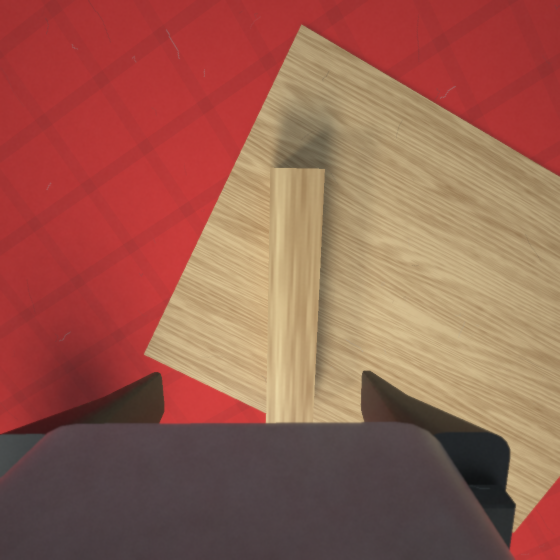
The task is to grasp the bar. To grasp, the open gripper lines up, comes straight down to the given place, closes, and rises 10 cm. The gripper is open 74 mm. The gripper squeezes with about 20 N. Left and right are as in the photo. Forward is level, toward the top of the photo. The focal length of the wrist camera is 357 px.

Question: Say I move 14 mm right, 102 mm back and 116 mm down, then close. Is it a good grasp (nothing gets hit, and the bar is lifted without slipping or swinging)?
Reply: No.

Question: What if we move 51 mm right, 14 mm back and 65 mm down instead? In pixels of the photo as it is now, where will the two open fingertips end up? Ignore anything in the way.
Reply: [293, 356] and [427, 354]

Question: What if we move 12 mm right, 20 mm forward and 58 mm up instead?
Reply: [119, 446] and [484, 444]
